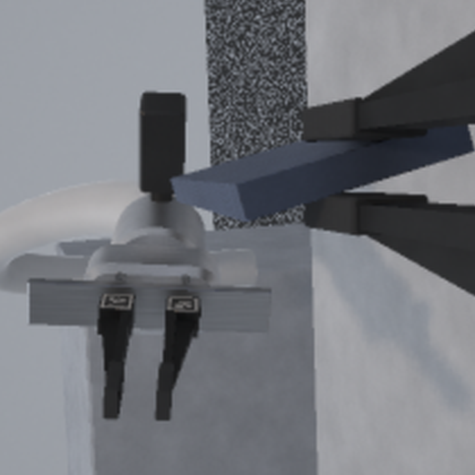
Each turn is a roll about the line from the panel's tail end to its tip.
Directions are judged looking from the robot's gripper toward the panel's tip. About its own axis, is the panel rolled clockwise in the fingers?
No
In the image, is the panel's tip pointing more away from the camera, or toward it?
Away
